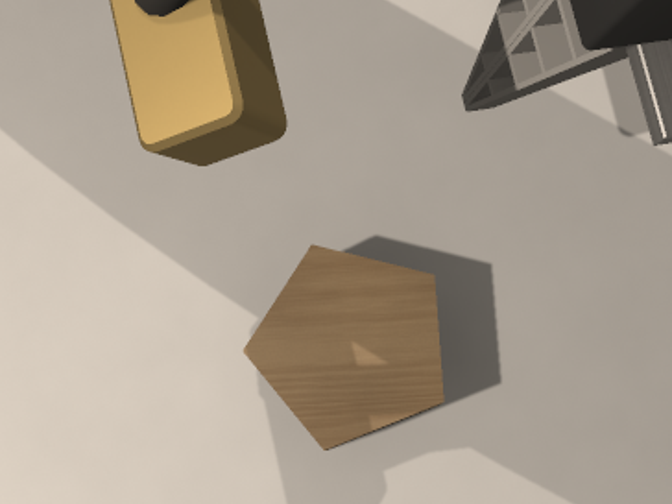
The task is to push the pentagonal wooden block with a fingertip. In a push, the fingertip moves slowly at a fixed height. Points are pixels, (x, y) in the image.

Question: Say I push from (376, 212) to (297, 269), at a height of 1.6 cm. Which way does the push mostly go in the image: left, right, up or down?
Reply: left

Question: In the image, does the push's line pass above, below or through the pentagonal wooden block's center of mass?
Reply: Above it

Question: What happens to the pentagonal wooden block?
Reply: It slides, and turns counterclockwise by about 20° (seen from above).
